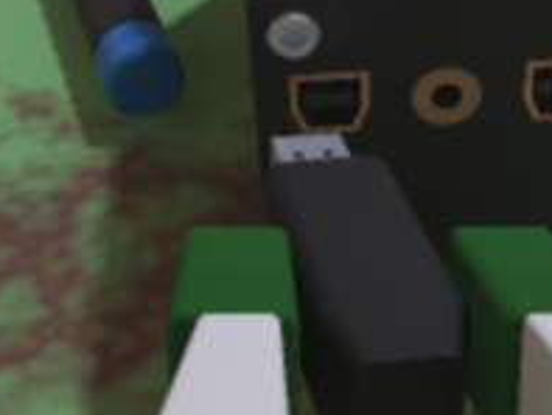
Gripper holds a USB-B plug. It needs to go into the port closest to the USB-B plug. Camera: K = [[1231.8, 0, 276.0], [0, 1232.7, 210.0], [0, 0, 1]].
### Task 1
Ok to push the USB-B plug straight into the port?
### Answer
No. Swing the USB-B plug's rear end 9° left and 14° away from the camera, pivoting on its tip. Roll it 4° counterclockwise, as seen from its rear end. Shift the USB-B plug 3.6 mm right. Then slide it straight in.
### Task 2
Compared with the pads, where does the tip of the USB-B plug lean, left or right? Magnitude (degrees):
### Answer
8° left
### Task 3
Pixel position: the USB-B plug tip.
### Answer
(304, 163)
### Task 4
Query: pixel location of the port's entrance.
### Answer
(329, 103)
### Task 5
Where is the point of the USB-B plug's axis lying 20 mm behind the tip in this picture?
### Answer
(338, 240)
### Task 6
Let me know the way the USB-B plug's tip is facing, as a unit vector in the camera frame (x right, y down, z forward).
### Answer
[-0.16, -0.44, 0.88]
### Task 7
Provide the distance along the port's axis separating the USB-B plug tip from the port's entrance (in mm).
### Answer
12.2
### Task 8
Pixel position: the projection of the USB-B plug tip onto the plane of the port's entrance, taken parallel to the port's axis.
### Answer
(301, 103)
